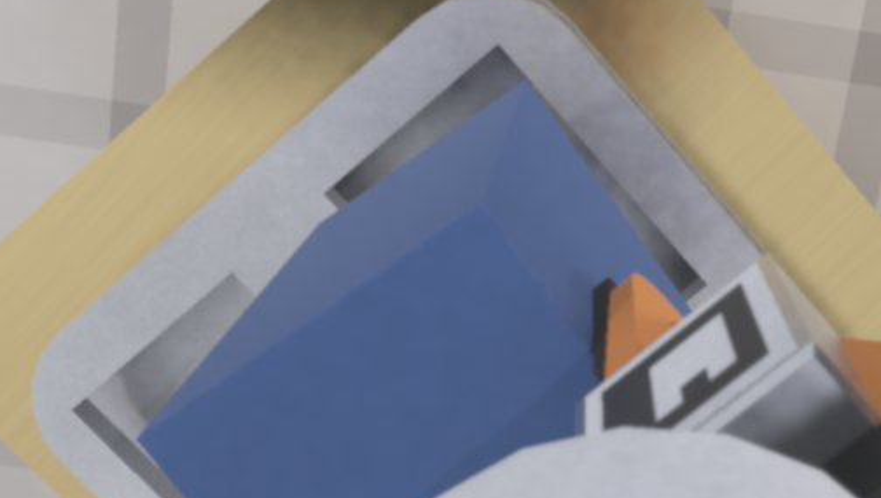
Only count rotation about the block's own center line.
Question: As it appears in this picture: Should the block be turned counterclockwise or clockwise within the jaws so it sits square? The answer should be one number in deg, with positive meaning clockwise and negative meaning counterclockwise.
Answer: -5
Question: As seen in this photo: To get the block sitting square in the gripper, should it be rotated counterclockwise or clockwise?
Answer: counterclockwise
